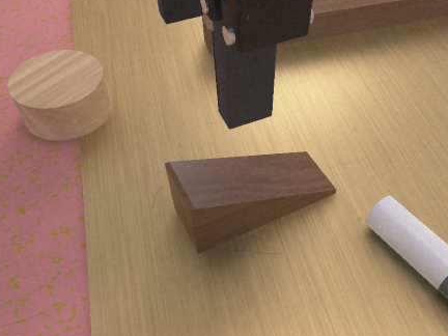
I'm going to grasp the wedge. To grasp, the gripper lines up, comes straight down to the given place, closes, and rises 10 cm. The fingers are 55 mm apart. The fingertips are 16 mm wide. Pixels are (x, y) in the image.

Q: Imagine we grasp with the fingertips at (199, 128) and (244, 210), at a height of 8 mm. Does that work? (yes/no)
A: no
